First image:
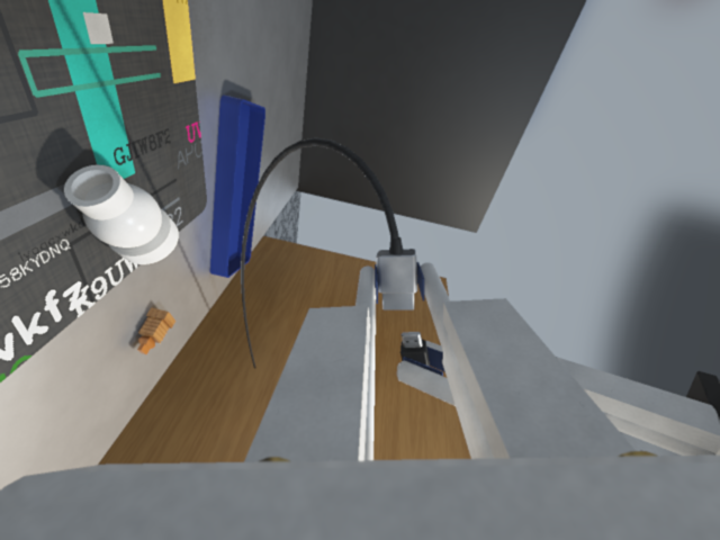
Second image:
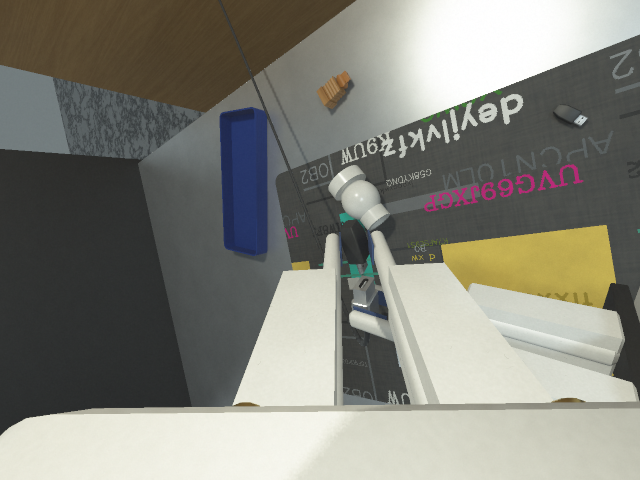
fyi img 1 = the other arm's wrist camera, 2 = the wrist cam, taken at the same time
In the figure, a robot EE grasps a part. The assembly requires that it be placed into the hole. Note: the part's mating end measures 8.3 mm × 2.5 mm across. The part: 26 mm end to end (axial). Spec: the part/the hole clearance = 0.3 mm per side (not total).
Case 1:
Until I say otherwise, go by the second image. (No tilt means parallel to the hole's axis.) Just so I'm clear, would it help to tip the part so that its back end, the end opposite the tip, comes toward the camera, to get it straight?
No

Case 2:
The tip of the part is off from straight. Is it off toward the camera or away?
away

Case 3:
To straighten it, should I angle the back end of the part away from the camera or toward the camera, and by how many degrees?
Away from the camera, 3 degrees

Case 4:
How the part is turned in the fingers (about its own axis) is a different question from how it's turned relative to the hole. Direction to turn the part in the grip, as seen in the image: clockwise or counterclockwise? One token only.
counterclockwise

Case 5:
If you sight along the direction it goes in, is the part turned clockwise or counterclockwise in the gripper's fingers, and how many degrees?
Clockwise, 24 degrees

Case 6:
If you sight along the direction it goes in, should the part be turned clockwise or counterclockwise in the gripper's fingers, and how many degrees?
Counterclockwise, 24 degrees

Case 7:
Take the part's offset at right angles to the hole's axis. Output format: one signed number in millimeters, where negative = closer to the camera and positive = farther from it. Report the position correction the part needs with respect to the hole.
5.4

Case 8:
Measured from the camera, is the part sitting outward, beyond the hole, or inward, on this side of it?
Inward

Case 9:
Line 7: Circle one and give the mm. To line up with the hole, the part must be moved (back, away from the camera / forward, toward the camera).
Back, away from the camera, 5.4 mm

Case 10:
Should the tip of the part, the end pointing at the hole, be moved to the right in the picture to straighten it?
No
